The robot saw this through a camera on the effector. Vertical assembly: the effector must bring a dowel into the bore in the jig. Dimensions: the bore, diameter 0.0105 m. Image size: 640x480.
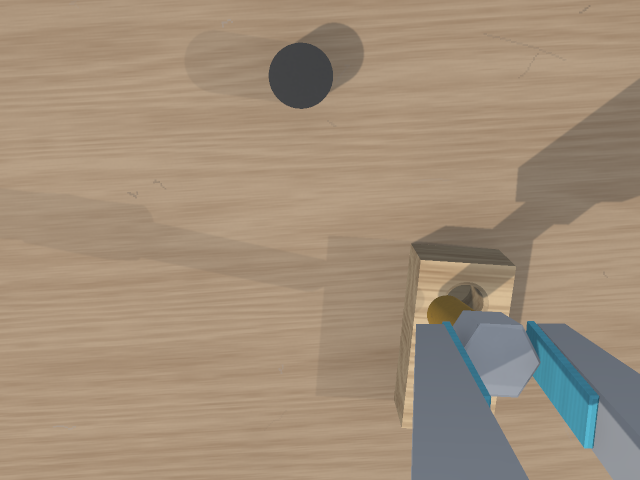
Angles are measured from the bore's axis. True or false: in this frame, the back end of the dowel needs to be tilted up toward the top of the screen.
False

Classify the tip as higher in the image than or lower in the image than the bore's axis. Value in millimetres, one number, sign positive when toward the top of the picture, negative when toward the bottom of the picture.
0

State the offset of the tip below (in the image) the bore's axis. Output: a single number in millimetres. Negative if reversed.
0

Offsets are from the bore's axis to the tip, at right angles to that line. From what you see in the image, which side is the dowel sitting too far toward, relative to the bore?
The left

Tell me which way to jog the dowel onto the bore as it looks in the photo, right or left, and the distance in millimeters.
Right, 7 millimeters
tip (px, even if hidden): [445, 313]
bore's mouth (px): [465, 304]
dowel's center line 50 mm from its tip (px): [497, 359]
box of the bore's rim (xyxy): [445, 286, 484, 322]
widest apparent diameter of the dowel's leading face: 31 px
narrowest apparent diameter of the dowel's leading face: 30 px
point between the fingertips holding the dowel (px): [486, 342]
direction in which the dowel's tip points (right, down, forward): [-0.01, -0.06, 1.00]
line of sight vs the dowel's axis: 15 deg
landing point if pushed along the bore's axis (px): [441, 305]
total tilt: 11 deg
